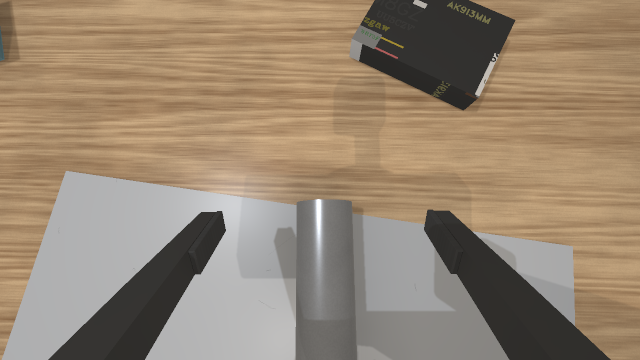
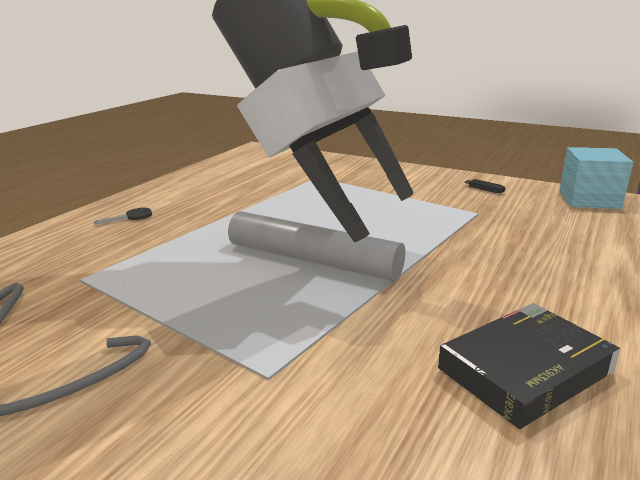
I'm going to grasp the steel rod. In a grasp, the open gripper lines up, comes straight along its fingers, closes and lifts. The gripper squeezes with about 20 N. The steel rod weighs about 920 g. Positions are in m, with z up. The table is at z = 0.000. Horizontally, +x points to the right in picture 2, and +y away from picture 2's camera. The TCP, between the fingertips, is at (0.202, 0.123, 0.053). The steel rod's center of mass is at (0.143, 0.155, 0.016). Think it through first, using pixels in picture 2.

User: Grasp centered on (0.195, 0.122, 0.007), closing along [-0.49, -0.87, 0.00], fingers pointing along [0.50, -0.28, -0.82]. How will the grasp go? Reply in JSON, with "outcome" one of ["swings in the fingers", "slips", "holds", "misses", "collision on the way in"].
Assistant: Open fingertips: (354, 293) and (397, 249)
Their height above the table: 0.007 m
Way in: clear.
The fingers overlap it by 0.033 m from their tips.
Width at the pads: 0.031 m
Once gripped, the pads press on it head-on.
Weight: about 920 g
Center of mass: (312, 243)
That's more twist than the pads can resist.
Answer: {"outcome": "swings in the fingers"}
